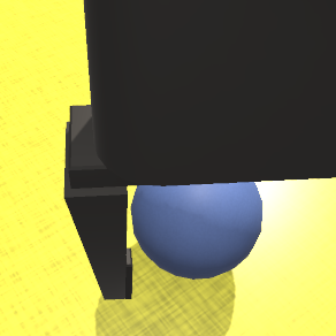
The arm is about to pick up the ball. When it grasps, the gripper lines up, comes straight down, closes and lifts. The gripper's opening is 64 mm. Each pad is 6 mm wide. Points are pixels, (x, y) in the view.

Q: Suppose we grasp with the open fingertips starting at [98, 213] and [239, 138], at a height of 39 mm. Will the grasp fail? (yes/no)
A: yes
